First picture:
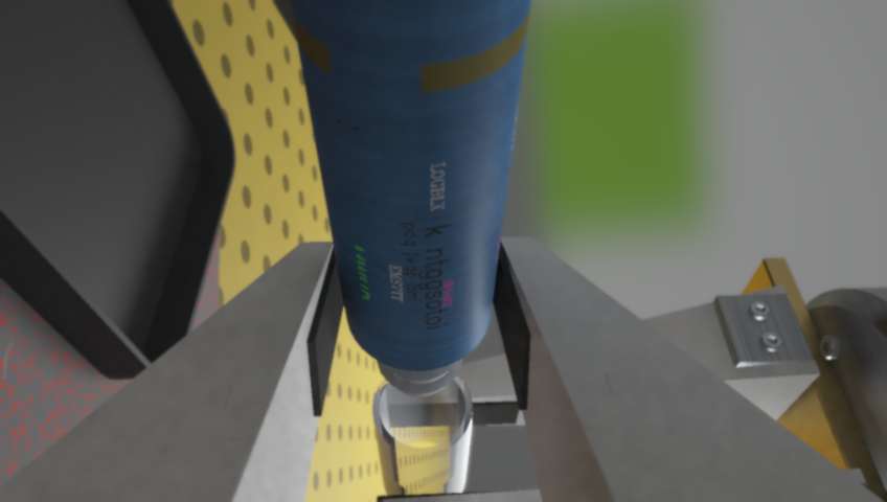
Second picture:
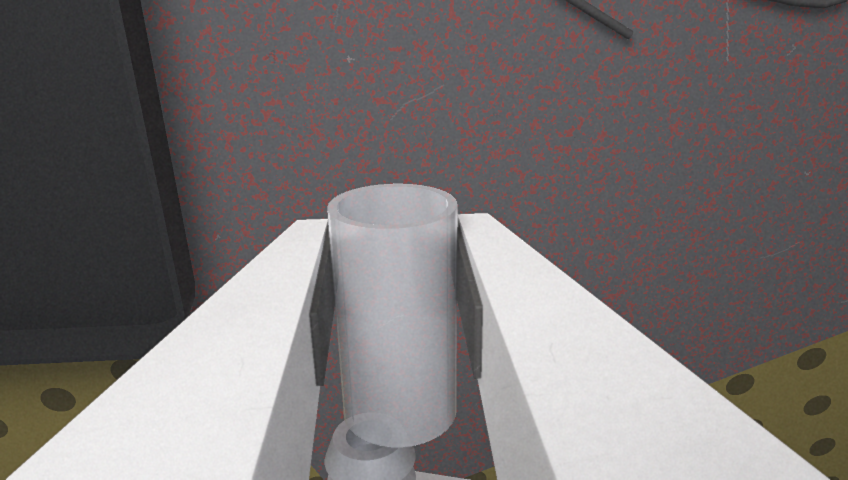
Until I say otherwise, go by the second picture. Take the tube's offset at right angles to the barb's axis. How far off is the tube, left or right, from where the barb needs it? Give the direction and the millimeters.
5 mm right
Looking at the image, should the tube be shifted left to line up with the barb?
Yes
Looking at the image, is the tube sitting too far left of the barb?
No
